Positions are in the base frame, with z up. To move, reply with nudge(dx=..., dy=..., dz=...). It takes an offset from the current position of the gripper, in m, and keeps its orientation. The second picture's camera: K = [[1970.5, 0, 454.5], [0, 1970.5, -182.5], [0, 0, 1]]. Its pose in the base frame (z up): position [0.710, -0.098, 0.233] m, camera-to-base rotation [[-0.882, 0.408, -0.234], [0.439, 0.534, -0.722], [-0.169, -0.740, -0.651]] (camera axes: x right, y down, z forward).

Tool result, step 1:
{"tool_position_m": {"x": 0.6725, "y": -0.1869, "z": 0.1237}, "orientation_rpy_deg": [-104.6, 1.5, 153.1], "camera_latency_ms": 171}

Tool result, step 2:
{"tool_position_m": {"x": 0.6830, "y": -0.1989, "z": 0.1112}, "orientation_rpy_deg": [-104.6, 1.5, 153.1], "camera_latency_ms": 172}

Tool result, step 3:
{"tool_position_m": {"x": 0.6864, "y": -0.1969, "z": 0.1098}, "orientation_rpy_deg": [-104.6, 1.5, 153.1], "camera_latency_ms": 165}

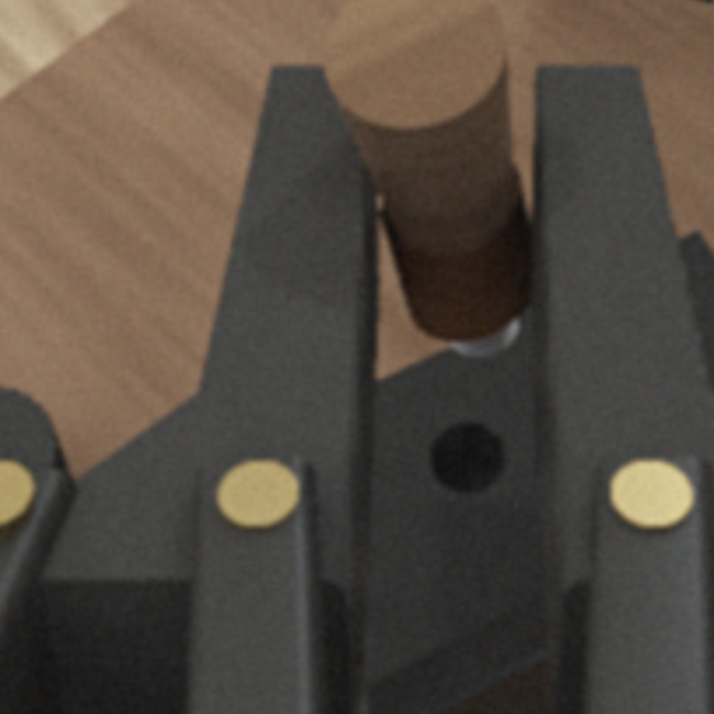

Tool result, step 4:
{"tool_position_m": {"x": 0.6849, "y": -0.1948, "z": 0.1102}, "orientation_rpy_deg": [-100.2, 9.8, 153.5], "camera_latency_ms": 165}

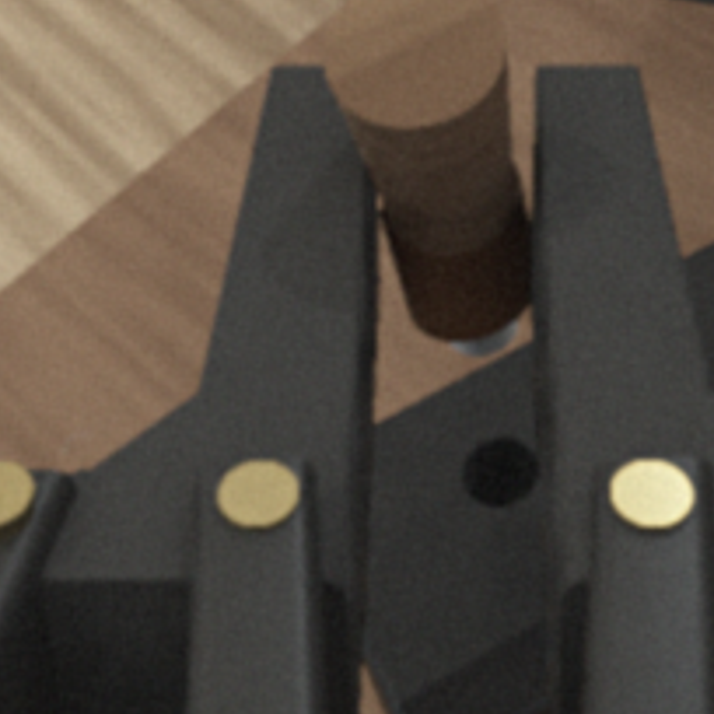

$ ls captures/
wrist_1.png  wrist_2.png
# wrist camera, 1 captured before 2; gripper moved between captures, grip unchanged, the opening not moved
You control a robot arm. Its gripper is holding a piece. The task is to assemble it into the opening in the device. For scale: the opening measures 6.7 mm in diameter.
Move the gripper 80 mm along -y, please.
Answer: nudge(dx=0.0000, dy=-0.0800, dz=0.0000)
